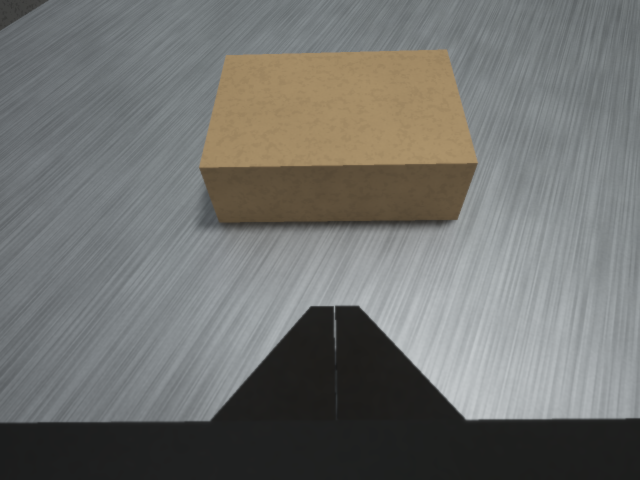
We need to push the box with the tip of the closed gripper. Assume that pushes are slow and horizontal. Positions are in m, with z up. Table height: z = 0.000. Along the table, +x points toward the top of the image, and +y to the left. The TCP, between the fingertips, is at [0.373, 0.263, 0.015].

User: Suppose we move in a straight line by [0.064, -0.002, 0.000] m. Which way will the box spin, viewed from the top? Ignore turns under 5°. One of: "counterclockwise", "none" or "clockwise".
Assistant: none
